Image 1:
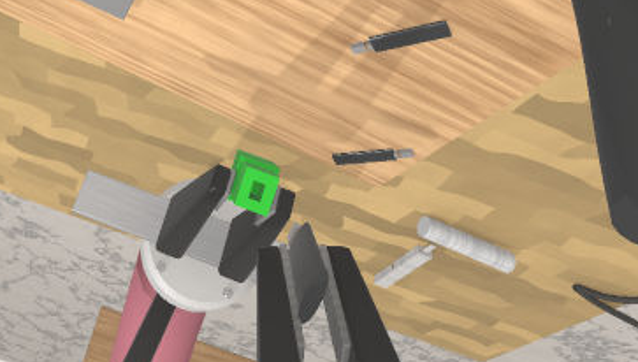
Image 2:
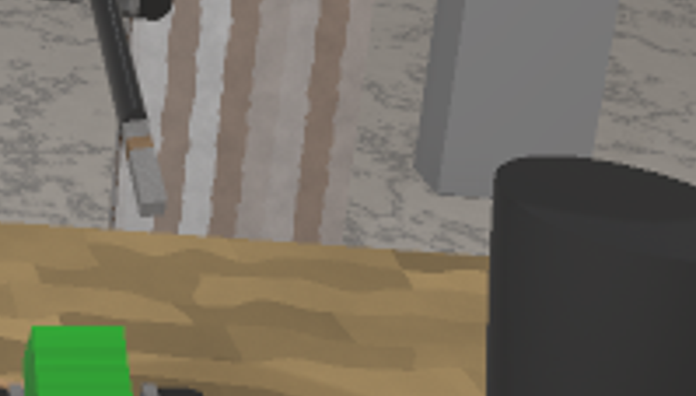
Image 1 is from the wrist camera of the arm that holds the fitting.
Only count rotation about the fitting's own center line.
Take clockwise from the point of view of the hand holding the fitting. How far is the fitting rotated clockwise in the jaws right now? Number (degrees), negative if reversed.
+28
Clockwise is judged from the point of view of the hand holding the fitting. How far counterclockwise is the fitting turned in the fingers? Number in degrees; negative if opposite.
-28
